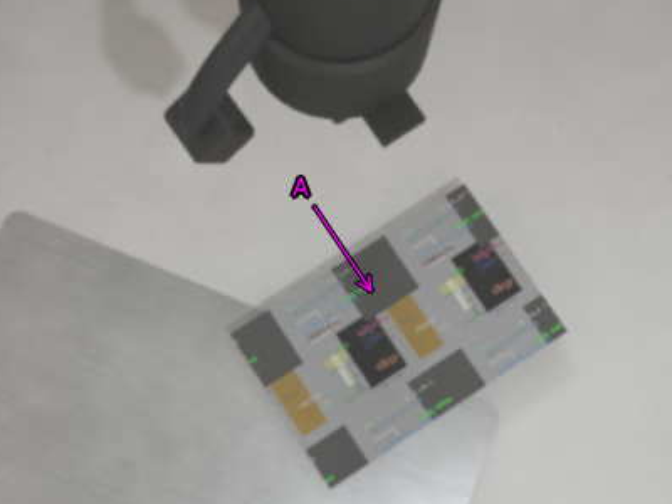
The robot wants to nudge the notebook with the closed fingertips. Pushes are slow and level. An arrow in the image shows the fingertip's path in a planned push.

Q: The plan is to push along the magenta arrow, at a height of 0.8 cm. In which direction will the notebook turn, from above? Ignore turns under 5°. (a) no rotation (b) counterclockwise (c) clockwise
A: a
